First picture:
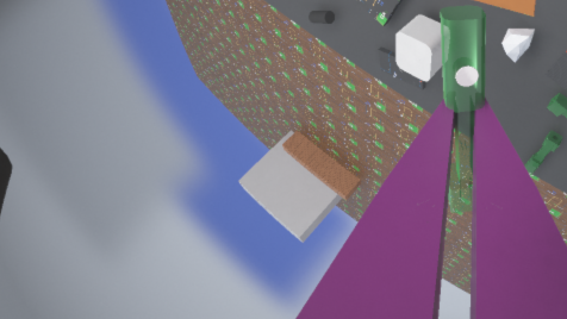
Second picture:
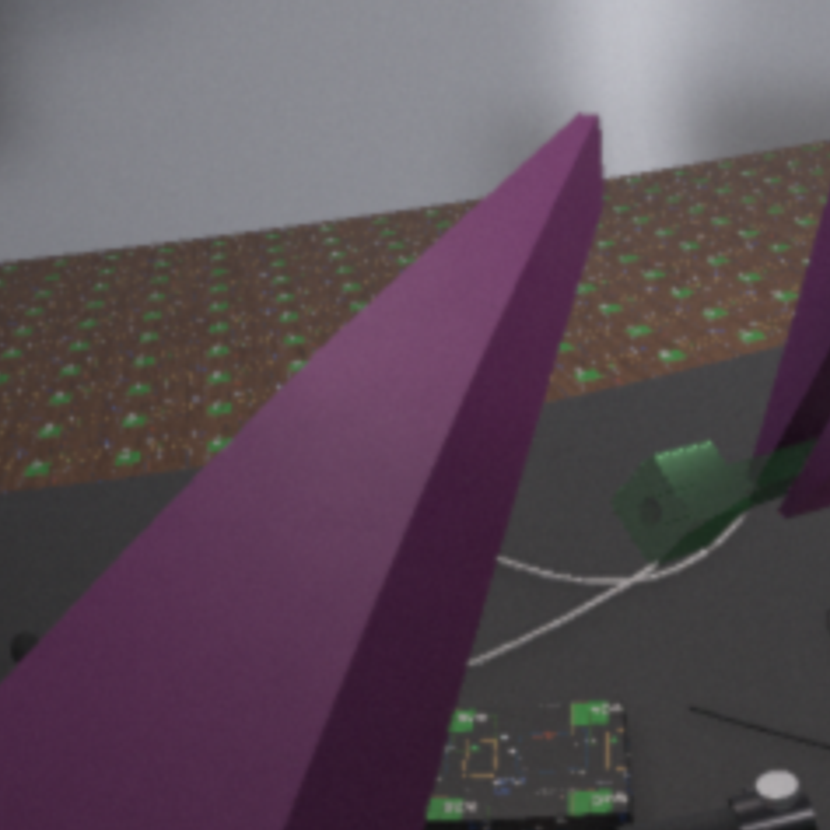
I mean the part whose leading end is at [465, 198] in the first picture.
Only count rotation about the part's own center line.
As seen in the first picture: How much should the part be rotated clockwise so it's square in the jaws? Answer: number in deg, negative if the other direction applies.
11
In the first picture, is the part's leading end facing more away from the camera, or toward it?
Away
